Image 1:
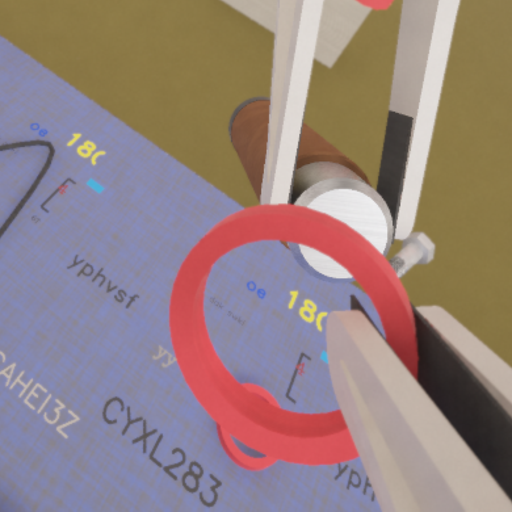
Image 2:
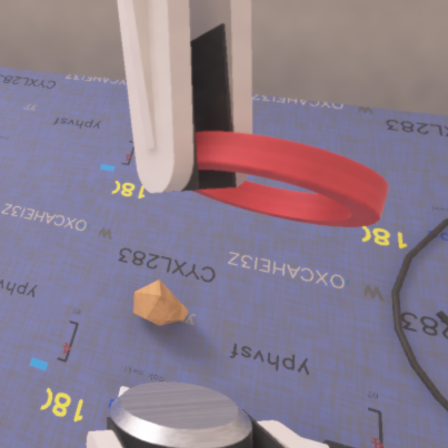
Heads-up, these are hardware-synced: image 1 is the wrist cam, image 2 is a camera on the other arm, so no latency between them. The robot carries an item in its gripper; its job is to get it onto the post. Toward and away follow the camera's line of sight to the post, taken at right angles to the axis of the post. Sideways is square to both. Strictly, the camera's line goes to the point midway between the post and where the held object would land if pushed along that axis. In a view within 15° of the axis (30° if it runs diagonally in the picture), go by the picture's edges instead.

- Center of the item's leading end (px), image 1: x=290, y=320
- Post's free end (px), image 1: x=342, y=233
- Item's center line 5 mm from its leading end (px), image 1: x=284, y=336
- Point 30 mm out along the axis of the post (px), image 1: x=394, y=300
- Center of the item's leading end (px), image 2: x=261, y=196
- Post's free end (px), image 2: x=177, y=402
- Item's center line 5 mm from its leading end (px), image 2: x=268, y=171
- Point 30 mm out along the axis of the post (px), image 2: x=170, y=235
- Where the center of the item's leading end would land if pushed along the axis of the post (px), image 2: x=268, y=390
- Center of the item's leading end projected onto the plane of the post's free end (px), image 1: x=257, y=233
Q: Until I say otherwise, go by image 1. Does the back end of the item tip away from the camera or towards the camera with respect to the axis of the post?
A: Towards
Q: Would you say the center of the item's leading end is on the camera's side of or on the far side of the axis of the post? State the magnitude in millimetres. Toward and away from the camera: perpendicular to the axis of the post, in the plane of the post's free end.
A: 9.6 mm to the camera's side
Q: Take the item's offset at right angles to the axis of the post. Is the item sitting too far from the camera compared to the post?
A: No
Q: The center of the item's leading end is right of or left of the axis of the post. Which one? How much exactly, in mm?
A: 16.1 mm left
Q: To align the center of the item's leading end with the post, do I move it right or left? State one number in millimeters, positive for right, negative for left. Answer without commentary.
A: 16.1
